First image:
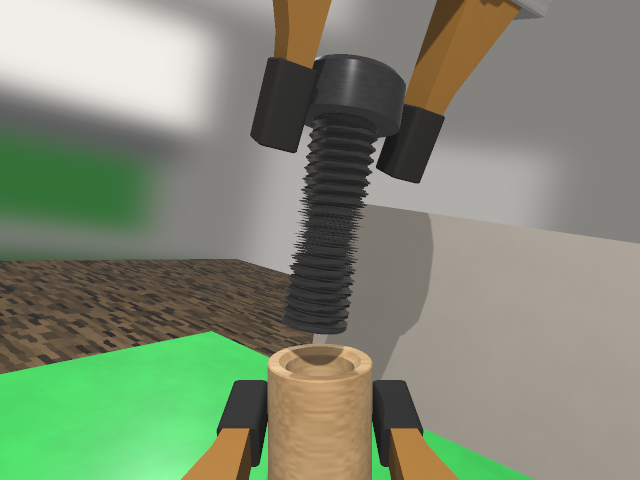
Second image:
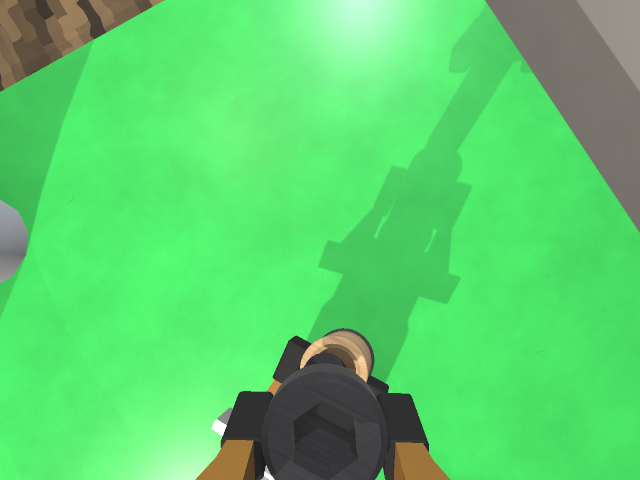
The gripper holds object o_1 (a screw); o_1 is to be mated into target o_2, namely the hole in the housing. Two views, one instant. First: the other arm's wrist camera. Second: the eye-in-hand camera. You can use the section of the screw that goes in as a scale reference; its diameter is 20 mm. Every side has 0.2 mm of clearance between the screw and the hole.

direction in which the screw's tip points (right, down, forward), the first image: [-0.16, 0.99, 0.02]
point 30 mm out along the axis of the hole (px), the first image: [319, 259]
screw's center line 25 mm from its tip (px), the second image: [324, 390]
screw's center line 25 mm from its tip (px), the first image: [327, 240]
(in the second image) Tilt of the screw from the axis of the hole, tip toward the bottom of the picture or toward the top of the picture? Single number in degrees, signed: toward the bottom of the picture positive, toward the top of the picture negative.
-3
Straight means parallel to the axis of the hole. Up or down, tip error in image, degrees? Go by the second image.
Up 3°
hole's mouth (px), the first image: [319, 359]
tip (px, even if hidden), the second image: [324, 375]
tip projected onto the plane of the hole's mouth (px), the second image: [328, 371]
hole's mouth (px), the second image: [333, 371]
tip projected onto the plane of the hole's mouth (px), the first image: [313, 361]
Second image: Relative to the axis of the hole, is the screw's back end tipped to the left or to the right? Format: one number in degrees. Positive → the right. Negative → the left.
9
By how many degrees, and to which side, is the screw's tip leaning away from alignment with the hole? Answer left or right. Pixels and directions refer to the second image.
9 degrees, left
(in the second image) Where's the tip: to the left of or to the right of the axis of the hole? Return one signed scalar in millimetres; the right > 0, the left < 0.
-2
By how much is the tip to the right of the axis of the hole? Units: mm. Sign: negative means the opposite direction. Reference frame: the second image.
-2
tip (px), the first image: [313, 325]
